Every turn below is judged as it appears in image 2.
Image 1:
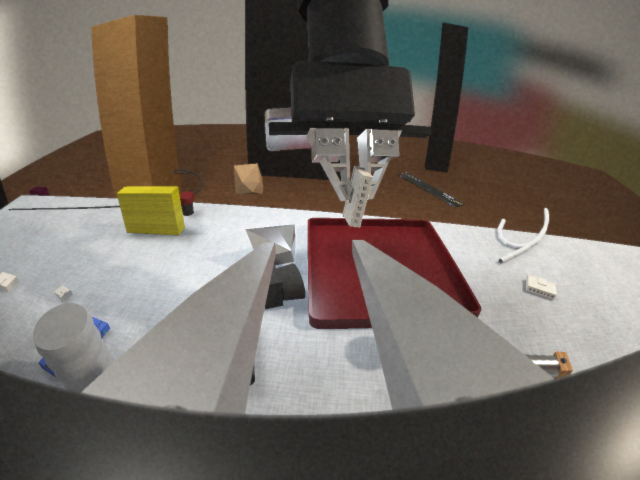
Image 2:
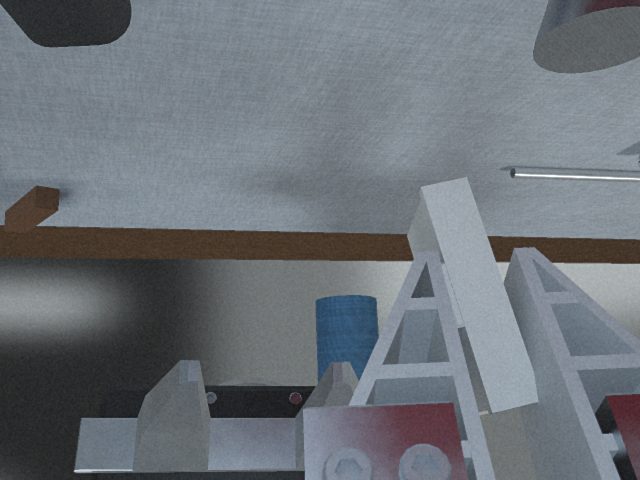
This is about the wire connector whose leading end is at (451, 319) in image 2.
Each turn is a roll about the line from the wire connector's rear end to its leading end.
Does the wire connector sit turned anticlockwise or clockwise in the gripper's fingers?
anticlockwise
